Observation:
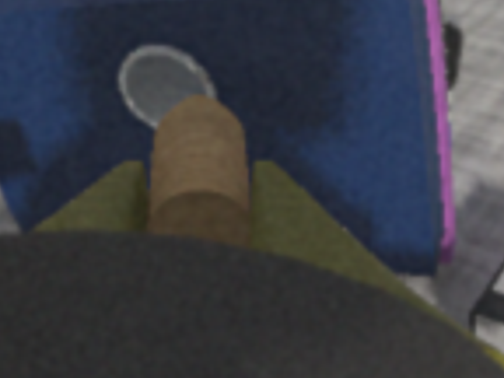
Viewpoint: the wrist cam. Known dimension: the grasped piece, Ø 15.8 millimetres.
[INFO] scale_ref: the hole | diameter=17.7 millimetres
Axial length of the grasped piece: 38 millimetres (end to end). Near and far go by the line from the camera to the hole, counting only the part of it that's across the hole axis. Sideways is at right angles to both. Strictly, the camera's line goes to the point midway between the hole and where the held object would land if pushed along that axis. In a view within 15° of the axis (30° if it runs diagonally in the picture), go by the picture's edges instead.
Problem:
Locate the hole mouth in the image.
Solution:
(165, 92)

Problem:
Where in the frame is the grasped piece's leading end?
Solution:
(199, 117)

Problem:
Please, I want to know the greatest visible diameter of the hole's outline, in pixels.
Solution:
89 px

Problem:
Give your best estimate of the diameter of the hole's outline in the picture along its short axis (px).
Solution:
65 px

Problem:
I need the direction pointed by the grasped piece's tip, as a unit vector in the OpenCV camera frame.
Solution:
[-0.06, -0.53, 0.85]

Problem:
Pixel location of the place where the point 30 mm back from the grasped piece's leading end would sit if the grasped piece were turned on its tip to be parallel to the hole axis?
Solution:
(130, 226)

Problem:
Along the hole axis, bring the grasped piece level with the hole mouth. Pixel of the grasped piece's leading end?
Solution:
(210, 99)

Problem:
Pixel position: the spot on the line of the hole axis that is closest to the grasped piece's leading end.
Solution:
(152, 109)

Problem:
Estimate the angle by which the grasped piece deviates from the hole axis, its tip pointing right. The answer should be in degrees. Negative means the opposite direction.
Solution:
-13

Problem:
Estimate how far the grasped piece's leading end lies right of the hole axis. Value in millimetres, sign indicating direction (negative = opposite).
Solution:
+8.0

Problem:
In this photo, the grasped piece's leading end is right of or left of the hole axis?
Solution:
Right

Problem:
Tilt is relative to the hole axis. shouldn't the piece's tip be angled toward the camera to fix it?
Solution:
yes

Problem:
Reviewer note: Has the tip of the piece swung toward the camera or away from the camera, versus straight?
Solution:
The tip has swung 21° away from the camera.

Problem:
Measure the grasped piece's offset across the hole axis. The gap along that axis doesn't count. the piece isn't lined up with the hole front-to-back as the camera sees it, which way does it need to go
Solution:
back, away from the camera

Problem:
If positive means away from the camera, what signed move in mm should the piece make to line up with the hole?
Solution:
+5.2 mm

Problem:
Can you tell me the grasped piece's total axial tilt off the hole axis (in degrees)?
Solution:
25 deg
